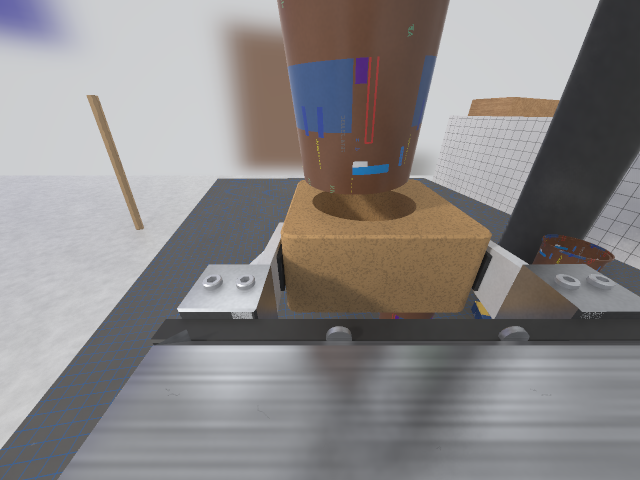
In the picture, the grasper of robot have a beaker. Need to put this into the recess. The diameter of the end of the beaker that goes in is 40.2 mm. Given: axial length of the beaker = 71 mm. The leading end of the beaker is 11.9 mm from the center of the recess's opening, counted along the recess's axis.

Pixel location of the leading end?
(355, 174)
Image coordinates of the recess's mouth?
(362, 200)
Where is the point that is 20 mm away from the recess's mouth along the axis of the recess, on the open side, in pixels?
(367, 151)
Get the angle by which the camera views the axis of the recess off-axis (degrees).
71 degrees
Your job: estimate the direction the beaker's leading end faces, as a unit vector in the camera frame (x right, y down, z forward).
[0.05, 0.83, 0.56]
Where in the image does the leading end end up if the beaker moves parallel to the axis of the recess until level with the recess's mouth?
(353, 203)
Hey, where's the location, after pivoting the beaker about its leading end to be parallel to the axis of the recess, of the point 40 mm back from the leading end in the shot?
(363, 44)
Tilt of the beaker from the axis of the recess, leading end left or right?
right
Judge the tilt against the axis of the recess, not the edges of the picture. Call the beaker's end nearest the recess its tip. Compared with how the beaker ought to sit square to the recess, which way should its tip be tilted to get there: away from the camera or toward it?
Toward it
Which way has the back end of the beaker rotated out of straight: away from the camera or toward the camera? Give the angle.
Toward the camera, 6°
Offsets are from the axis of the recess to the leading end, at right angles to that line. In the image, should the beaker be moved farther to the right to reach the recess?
Yes
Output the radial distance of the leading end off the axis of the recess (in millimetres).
5 mm
